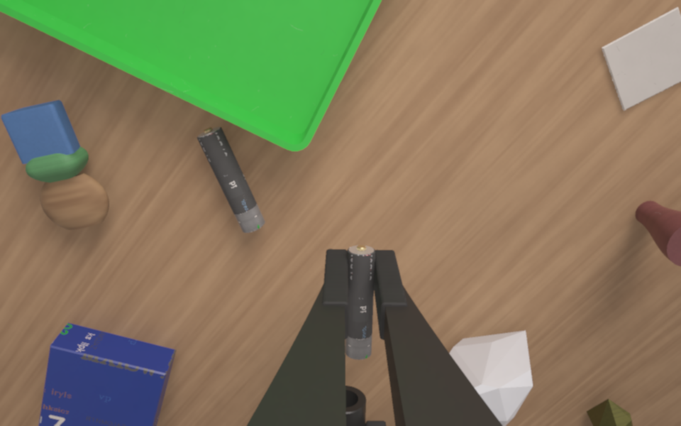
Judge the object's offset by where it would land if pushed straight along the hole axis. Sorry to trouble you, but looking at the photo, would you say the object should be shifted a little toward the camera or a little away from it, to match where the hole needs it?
toward

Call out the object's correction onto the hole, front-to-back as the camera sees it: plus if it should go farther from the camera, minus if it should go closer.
-3.1 mm

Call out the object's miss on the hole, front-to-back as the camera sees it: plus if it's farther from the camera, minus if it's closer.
+3.1 mm

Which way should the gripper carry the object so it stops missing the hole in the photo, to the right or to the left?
It should carry it to the left.
